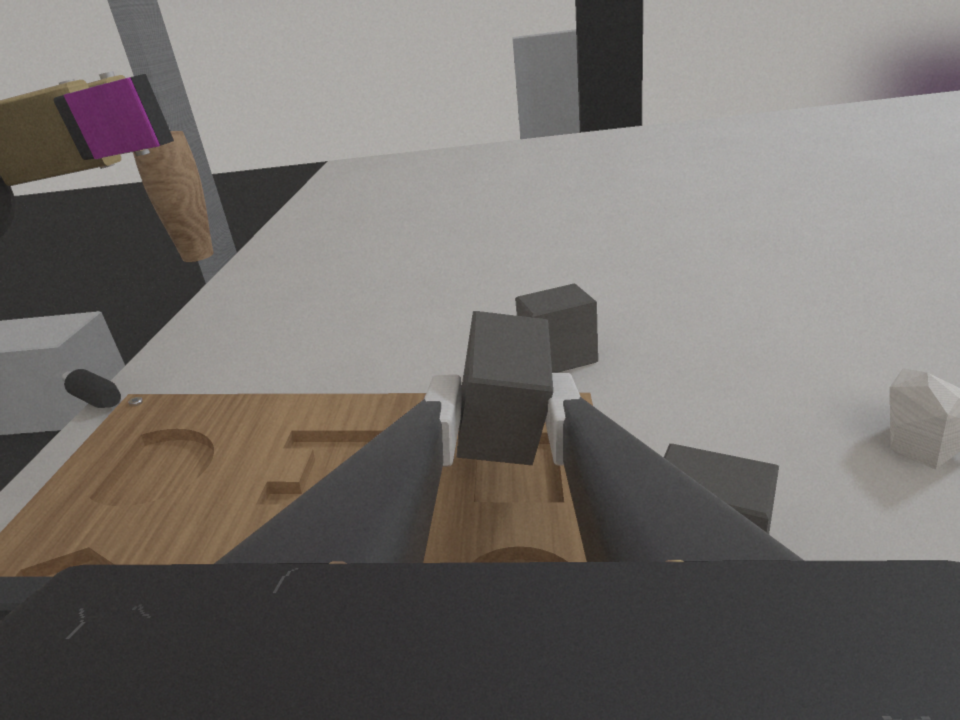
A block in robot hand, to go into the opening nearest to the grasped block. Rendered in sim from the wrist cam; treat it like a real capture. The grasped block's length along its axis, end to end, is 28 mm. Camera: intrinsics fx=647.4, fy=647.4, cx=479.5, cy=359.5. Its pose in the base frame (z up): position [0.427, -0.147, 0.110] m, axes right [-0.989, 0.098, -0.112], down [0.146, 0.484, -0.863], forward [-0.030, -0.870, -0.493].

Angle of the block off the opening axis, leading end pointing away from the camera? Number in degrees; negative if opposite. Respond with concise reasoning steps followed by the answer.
If it were straight, the block would be seen about 54° from end-on
It's seen about 43° from end-on
Its rear end leans 54 - 43 = 11° closer to the camera, so its leading end points farther from the camera
Answer: 11
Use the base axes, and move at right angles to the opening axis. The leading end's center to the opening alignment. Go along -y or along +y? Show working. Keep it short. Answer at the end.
Move right ≈ 6.2 mm, along [-0.99, 0.13, -0.09]
Move farther from the camera ≈ -0.3 mm, along [-0.13, -0.99, 0.00]
y: 6.2 × 0.13 + -0.3 × -0.99 = 1.1 mm
Answer: +y
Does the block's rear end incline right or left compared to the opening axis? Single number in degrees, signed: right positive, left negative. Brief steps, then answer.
Leading end at [494, 425]
20 mm back along its center line: [506, 371]
If it were straight, that would be at [493, 360]
The difference has a component of 12.5 px right
At about 3.99 px/mm, that's 12.5 / 3.99 = 3.1 mm
Its rear end leans asin(3.1 / 20) = 9° that way, so its leading end points left
Answer: 9
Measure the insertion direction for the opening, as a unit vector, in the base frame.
[0.09, -0.01, -1.00]
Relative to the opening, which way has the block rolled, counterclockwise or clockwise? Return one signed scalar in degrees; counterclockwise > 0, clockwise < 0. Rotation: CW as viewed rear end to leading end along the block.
1
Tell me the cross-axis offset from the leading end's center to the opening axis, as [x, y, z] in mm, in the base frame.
[-6.1, 1.1, -0.5]
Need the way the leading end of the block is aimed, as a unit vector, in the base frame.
[0.21, -0.23, -0.95]
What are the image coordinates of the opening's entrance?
[517, 464]
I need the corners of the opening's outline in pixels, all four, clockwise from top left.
[478, 432], [556, 432], [564, 502], [473, 502]
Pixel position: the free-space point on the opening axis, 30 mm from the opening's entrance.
[518, 372]
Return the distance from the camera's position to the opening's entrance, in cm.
18.3 cm
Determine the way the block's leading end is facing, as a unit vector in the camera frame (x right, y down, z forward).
[-0.13, 0.74, 0.66]
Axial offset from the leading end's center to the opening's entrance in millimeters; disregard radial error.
13.3 mm
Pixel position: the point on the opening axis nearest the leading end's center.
[518, 425]
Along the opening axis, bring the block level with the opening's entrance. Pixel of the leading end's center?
[495, 464]
